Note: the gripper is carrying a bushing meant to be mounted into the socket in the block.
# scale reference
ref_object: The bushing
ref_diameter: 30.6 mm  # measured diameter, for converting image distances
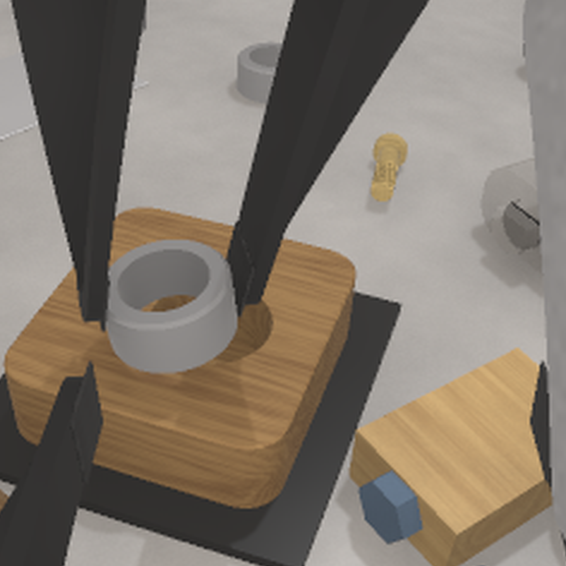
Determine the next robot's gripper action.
Swing the bushing's back end 8 deg to the right, pivoting on its bottom. Move the bushing 9.0 mm to the right and 8.8 mm away from the viewer. Then slide it straight in.
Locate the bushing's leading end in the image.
[173, 325]
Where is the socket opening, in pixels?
[210, 320]
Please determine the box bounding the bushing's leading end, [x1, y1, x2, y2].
[110, 282, 237, 373]
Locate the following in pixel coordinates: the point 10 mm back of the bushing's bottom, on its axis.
[166, 294]
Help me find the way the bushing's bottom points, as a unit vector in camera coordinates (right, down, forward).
[0.05, 0.64, 0.76]
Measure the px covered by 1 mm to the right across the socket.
4.0
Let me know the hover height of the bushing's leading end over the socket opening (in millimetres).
6.5
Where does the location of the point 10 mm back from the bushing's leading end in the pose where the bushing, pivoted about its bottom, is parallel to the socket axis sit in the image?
[172, 293]
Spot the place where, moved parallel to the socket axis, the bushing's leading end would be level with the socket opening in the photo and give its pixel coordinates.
[174, 345]
